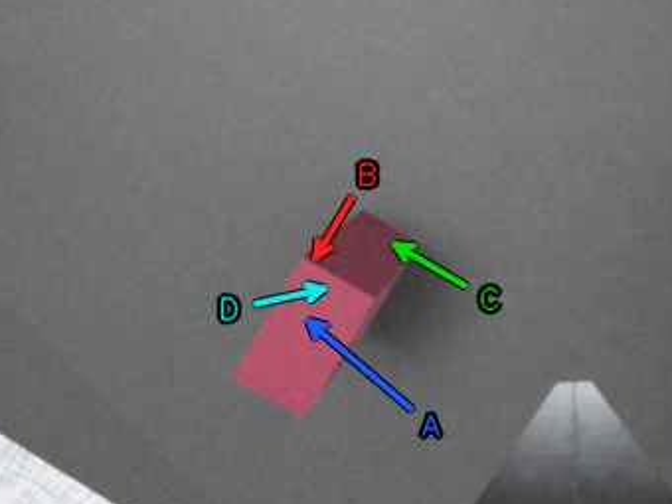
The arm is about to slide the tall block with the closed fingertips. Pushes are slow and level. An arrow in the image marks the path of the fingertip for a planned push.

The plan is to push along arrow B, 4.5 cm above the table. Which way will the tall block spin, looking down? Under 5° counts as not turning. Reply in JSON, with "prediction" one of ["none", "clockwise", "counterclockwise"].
{"prediction": "counterclockwise"}
